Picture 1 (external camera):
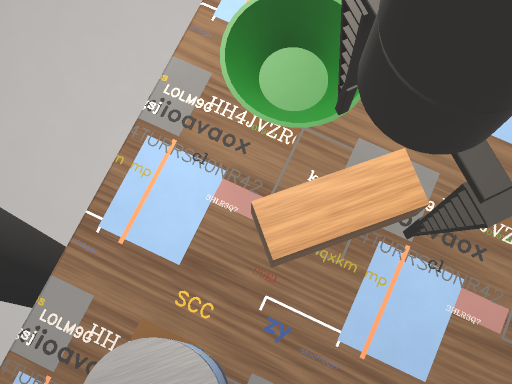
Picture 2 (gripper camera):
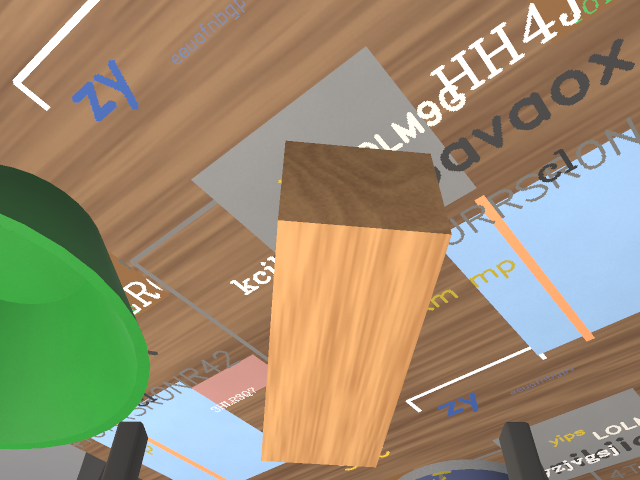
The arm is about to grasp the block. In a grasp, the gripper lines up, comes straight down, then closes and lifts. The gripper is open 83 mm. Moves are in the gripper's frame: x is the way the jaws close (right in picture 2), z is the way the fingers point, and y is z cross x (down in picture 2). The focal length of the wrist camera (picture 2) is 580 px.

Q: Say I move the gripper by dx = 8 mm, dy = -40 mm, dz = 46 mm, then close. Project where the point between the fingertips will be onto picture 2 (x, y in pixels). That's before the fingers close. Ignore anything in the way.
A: (353, 174)

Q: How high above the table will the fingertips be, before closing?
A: 23 mm

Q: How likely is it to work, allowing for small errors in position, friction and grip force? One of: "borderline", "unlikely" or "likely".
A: unlikely
